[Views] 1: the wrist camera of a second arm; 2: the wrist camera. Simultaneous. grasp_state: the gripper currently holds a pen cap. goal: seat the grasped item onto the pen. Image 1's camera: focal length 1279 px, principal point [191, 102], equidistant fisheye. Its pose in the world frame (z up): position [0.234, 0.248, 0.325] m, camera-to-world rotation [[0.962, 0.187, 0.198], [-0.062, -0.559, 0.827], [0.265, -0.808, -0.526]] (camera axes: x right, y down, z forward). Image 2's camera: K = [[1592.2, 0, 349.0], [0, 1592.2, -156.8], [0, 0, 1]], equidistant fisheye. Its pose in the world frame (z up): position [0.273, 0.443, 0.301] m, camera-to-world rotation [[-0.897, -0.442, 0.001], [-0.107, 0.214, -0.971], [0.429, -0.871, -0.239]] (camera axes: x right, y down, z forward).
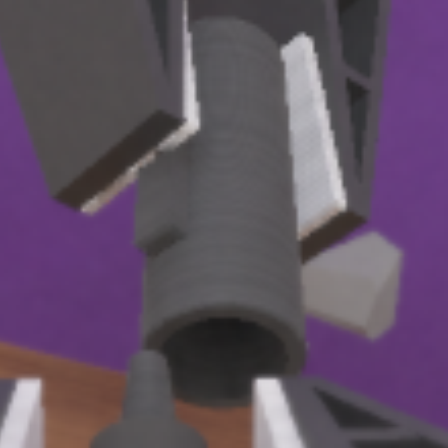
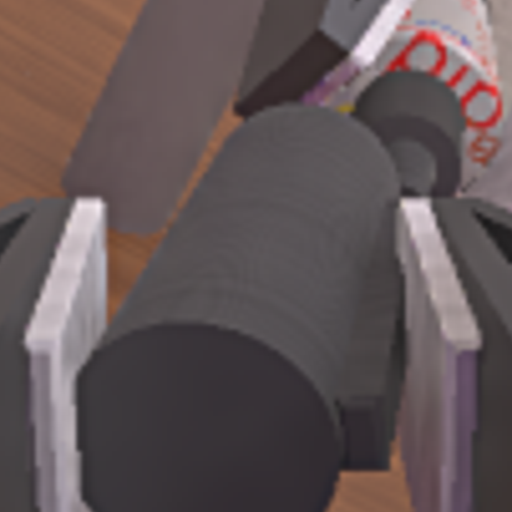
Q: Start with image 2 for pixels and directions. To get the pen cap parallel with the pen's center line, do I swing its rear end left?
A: no
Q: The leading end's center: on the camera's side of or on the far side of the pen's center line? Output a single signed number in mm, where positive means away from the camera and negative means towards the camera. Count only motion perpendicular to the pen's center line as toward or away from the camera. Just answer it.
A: -0.5
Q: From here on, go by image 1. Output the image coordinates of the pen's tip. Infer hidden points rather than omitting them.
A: [147, 362]
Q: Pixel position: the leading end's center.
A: [223, 360]
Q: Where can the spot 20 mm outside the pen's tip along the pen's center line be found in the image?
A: [146, 200]
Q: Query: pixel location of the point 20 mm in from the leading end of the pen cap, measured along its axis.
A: [221, 209]
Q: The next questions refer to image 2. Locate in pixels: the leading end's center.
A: [304, 195]
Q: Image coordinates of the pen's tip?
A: [402, 205]
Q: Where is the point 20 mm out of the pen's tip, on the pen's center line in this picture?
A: [395, 300]
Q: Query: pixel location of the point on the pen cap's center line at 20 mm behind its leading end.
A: [264, 290]
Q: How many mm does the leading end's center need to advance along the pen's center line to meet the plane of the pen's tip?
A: 3.0 mm
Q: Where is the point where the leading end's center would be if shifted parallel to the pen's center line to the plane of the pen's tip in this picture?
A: [307, 183]
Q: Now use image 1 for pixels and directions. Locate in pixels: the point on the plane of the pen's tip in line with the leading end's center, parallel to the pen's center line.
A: [225, 386]
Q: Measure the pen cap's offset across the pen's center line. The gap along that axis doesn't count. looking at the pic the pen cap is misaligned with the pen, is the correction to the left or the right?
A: to the left
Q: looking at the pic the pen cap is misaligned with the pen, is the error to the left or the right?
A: to the right
